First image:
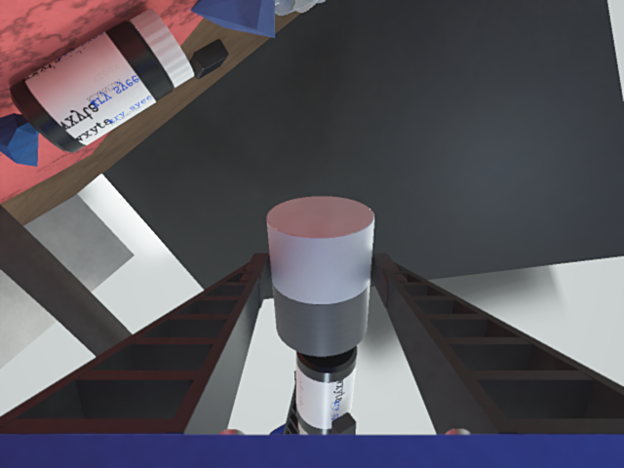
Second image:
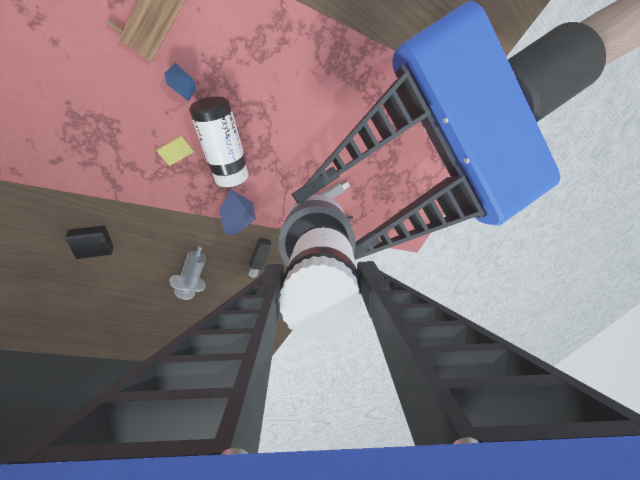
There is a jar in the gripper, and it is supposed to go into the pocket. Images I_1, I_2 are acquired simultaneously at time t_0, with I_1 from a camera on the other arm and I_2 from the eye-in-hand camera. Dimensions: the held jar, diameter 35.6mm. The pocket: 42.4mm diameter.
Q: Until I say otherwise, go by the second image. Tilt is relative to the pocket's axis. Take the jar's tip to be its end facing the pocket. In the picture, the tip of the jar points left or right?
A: right
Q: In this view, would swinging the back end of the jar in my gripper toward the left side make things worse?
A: Yes
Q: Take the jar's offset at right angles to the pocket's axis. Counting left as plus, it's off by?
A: -3.3 mm
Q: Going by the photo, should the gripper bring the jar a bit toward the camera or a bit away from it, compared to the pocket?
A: A bit toward the camera, 1.6 mm.
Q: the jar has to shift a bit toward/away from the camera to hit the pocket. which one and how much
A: toward, 1.6 mm
